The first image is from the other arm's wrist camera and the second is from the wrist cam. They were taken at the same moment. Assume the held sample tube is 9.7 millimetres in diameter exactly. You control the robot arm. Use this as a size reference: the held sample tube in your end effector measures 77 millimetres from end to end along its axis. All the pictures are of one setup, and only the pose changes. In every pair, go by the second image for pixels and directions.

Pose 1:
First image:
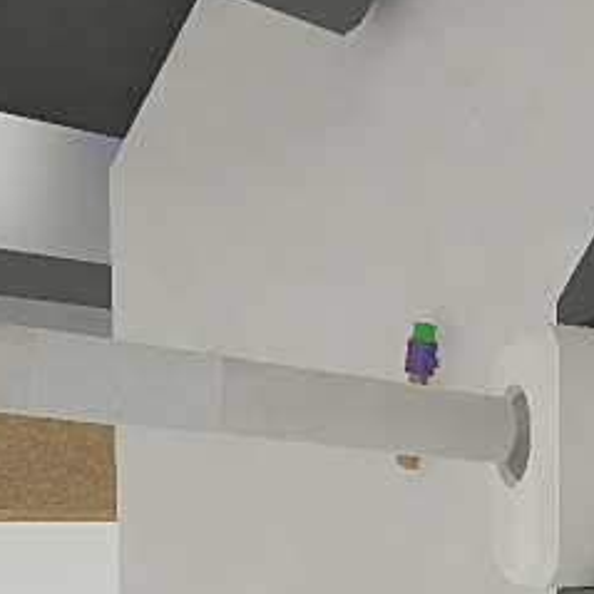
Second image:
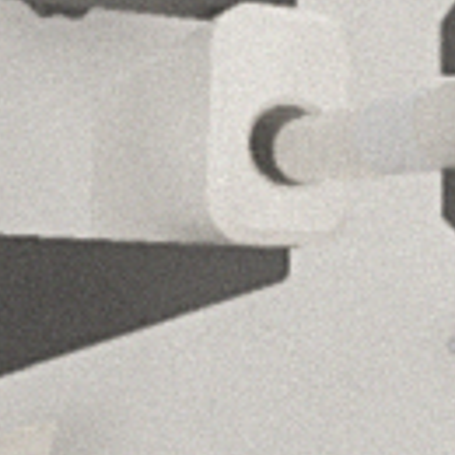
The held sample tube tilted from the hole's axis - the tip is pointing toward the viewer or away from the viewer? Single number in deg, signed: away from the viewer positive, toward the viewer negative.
6
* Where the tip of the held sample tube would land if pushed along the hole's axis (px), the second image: x=302, y=150
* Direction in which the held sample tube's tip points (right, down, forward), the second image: [-0.41, 0.00, 0.91]

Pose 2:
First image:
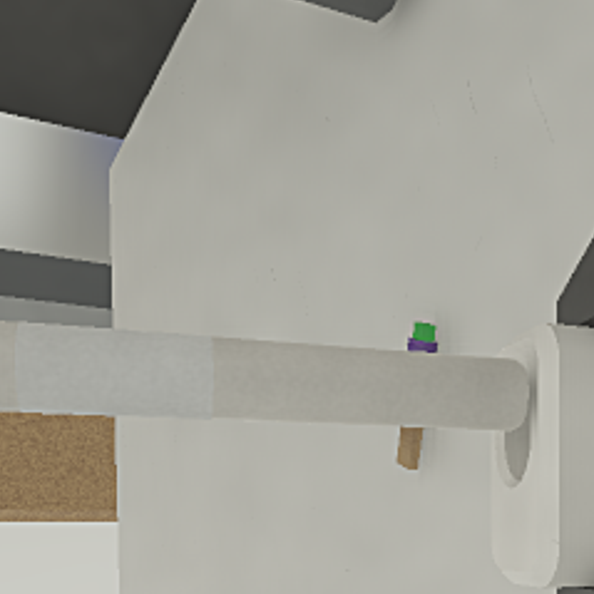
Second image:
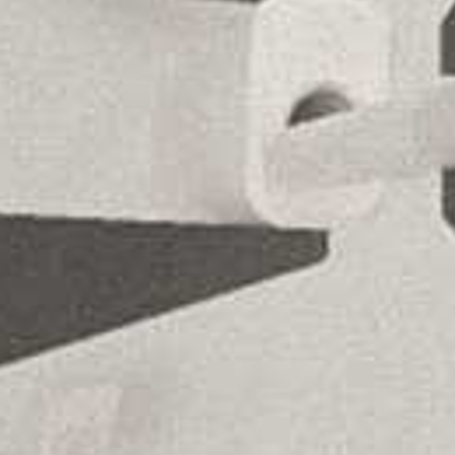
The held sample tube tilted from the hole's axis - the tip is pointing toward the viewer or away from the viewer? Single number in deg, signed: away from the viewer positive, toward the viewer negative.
0
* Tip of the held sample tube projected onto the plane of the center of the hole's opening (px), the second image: x=293, y=159
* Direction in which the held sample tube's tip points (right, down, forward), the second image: [-0.43, 0.02, 0.90]

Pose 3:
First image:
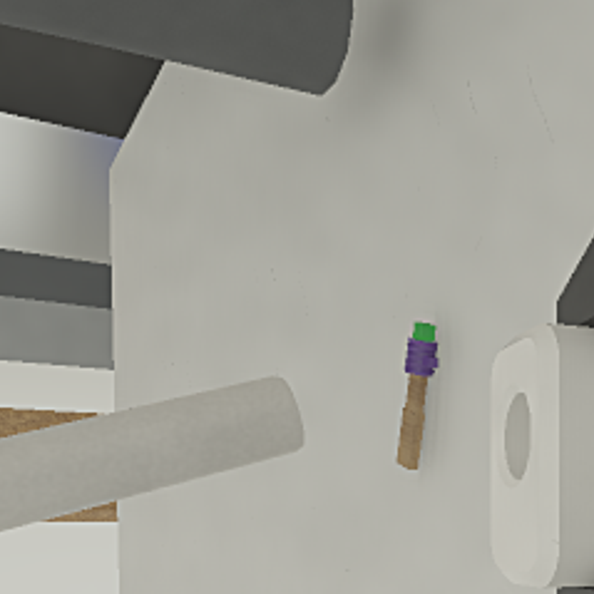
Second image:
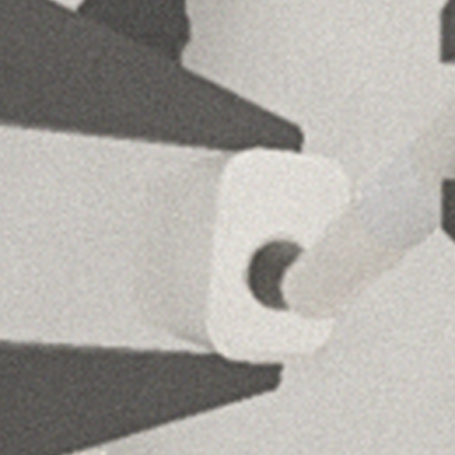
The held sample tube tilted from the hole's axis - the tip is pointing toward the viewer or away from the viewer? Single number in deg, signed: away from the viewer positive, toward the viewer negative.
3
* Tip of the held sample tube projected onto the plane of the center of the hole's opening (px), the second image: x=260, y=281
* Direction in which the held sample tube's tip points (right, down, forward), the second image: [-0.38, 0.30, 0.87]
